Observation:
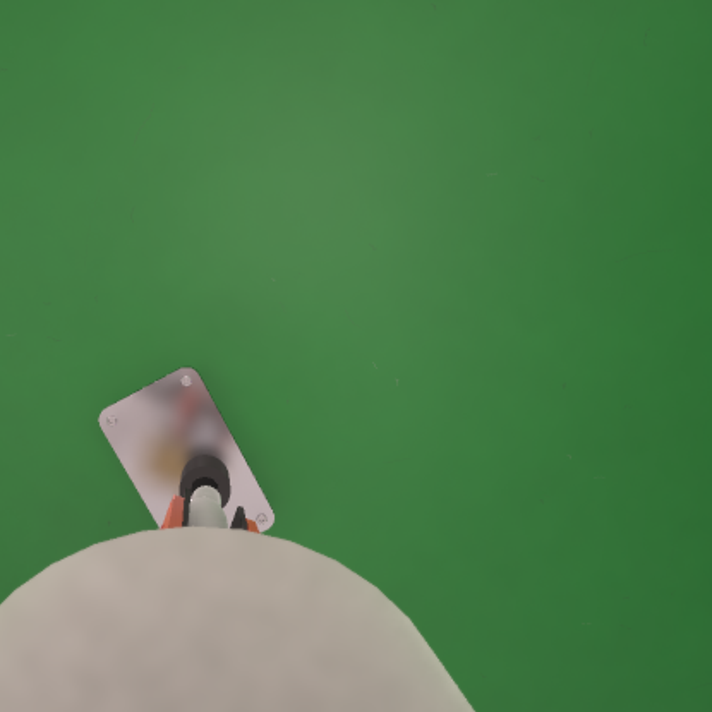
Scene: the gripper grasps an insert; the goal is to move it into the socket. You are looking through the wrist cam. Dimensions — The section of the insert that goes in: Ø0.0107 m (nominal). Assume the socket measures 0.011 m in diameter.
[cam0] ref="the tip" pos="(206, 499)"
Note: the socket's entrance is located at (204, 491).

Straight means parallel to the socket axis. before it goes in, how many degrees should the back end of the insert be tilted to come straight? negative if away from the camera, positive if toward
-4°
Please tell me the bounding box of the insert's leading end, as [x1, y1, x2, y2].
[192, 486, 220, 513]
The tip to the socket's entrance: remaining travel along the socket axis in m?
0.0110 m
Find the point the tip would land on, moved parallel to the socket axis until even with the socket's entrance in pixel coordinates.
(206, 489)
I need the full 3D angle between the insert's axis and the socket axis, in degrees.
4°
